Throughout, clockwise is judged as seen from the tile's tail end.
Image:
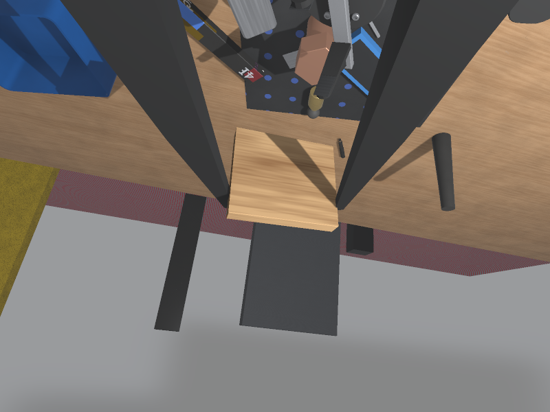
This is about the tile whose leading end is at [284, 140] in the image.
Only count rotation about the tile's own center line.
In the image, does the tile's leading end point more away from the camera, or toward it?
Away
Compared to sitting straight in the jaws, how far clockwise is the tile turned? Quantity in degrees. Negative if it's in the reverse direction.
17
